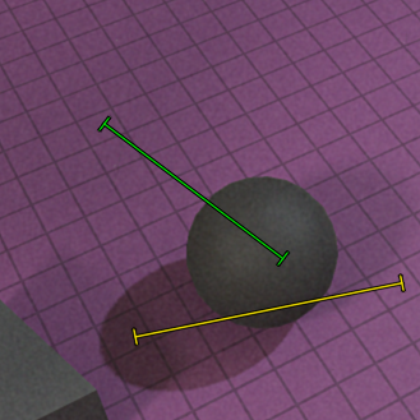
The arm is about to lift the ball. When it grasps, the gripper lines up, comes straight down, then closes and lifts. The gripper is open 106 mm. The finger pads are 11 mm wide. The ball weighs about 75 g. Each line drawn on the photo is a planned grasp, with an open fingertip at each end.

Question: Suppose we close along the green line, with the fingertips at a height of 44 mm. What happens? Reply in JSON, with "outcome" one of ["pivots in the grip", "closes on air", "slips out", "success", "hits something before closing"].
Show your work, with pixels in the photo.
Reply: Open fingertips: [104, 123] and [282, 258]
Way in: a finger hits the ball at [288, 233].
Answer: {"outcome": "hits something before closing"}
